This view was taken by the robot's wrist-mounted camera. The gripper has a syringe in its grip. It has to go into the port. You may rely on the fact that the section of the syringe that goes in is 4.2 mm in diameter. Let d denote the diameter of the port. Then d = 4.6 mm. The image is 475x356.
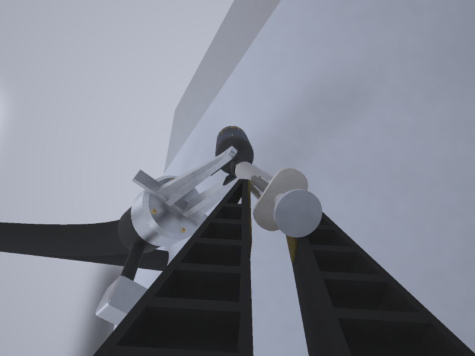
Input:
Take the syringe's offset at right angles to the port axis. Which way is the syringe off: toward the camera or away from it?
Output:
Toward the camera, 6 mm.
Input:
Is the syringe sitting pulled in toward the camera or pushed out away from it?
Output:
Pulled in toward the camera, 6 mm.
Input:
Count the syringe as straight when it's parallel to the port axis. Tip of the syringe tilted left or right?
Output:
Left
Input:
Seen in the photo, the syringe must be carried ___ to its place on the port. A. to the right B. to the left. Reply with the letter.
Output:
B
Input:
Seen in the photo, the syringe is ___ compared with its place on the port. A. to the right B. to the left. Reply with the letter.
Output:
A
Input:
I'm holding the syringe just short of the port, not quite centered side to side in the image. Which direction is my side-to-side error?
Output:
Rightward.
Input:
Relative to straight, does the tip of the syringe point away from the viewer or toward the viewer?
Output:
away
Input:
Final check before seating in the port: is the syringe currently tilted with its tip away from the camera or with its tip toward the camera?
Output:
It is tilted with its tip 8° away from the camera.
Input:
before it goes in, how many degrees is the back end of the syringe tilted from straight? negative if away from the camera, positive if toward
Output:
+8°
